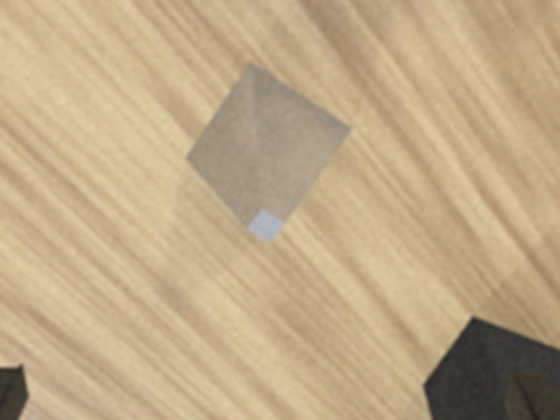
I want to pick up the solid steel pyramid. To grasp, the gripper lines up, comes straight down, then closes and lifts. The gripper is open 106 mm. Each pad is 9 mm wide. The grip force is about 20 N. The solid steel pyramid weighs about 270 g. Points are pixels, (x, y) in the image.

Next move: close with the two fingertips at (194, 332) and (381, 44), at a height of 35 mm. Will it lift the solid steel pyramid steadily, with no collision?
Yes
